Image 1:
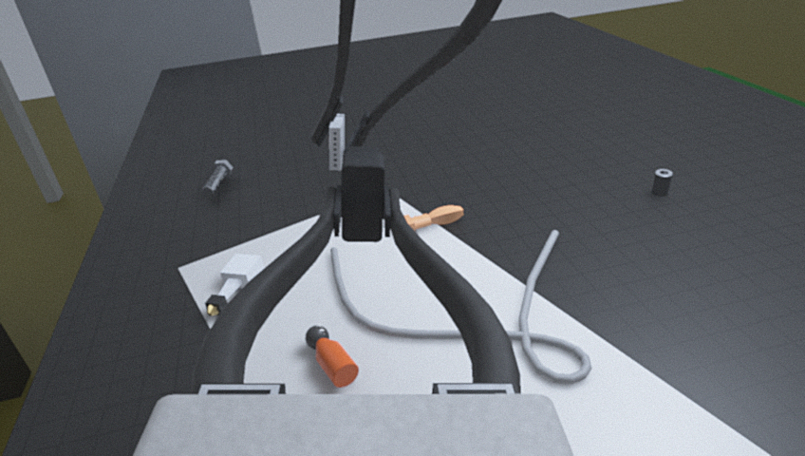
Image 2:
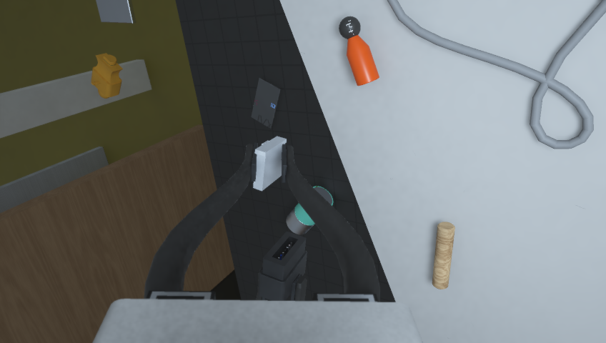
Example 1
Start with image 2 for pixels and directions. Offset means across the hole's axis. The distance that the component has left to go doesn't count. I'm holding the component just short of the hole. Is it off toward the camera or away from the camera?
It's off away from the camera.
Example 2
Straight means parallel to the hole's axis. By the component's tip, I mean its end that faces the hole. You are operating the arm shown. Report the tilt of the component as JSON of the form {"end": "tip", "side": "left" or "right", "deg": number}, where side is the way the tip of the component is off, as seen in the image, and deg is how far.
{"end": "tip", "side": "left", "deg": 2}
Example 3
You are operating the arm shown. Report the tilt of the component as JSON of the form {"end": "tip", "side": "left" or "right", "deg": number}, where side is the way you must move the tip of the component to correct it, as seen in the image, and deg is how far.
{"end": "tip", "side": "right", "deg": 2}
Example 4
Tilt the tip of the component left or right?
Right
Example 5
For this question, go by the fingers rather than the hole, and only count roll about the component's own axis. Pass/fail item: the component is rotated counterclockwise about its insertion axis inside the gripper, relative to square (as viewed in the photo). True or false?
False
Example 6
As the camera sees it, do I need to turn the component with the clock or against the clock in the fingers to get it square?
against
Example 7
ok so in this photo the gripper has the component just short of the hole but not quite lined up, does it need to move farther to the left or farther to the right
farther to the right
